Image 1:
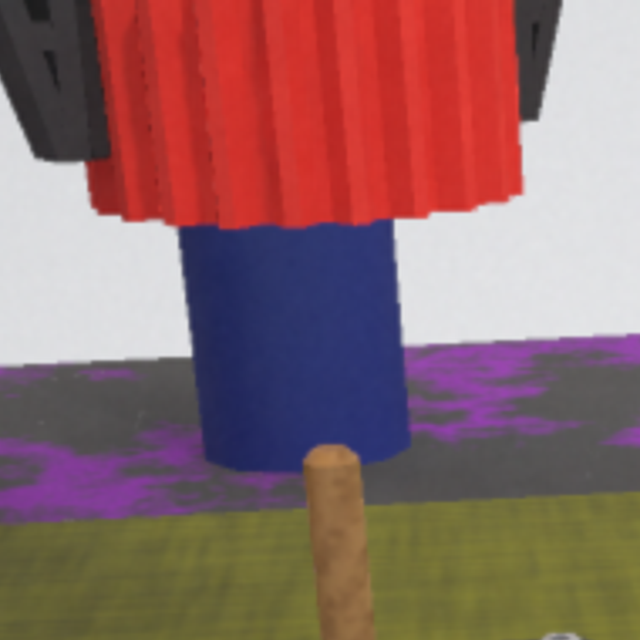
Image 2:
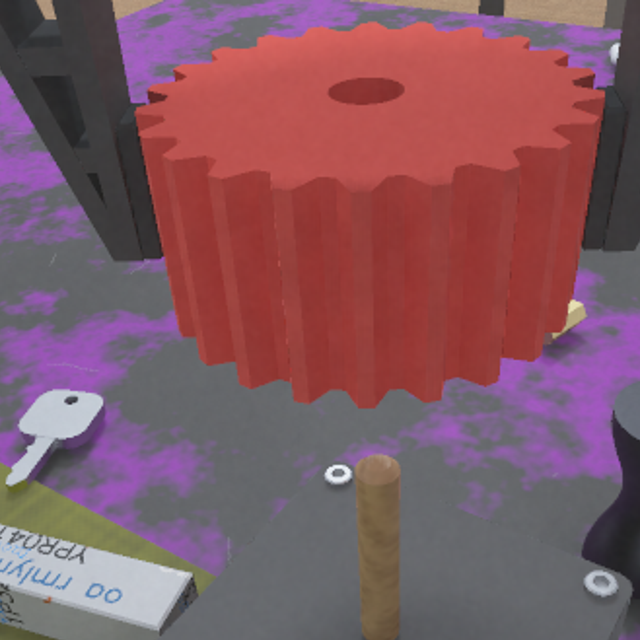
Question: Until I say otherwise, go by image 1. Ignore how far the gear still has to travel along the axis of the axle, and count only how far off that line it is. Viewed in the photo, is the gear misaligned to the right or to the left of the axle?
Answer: Right
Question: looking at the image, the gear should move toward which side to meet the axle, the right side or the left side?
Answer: the left side
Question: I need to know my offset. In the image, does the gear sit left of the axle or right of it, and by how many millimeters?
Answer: Right of it, 0.7 mm
